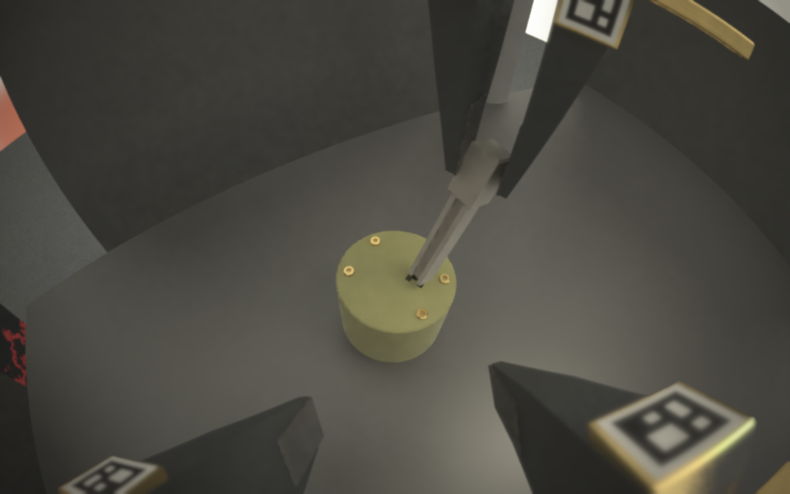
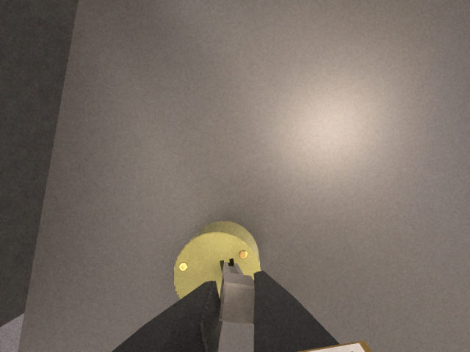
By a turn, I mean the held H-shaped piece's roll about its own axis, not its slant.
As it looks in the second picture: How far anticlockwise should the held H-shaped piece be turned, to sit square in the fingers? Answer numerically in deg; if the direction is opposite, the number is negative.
19
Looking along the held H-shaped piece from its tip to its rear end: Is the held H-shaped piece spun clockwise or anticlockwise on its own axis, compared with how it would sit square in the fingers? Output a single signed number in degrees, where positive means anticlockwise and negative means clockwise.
19
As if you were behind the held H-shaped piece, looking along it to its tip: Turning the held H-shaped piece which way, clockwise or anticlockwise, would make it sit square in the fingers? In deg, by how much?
19 degrees anticlockwise
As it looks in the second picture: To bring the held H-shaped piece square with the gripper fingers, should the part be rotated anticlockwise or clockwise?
Anticlockwise
